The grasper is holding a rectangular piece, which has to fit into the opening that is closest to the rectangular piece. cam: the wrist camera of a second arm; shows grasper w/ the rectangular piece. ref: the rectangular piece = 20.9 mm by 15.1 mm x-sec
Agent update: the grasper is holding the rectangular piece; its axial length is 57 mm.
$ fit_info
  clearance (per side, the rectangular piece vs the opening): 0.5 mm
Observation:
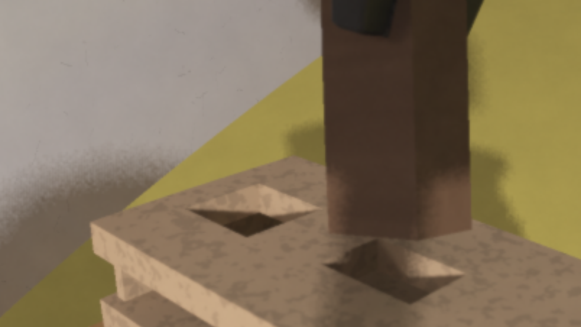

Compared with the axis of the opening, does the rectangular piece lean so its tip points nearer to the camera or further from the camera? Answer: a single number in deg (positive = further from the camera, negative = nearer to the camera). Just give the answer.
-17
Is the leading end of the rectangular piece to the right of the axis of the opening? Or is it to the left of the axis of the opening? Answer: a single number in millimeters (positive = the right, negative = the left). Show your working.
Tip at [399, 231], opening at [392, 268]
Gap along the axis ≈ 7.4 mm
Pushed straight in, it lands at [397, 268]
Its miss has a component of 4.9 px to the right
Scale that way ≈ 5.47 px/mm
Offset = 4.9 / 5.47 = 0.9 mm
=> +0.9
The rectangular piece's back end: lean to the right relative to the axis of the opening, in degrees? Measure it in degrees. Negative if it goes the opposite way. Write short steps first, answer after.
Tip at [399, 231]
30 mm back along its center line: [394, 63]
If it were straight, that would be at [408, 66]
The difference has a component of 15.0 px to the left
At about 5.86 px/mm, that's 15.0 / 5.86 = 2.6 mm
Its back end leans asin(2.6 / 30) = 5° that way, so its tip points to the right
=> -5
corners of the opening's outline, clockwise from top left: [319, 263], [378, 237], [467, 274], [410, 304]
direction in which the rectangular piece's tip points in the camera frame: [0.02, 0.98, 0.21]
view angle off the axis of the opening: 63°
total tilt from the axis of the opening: 17°
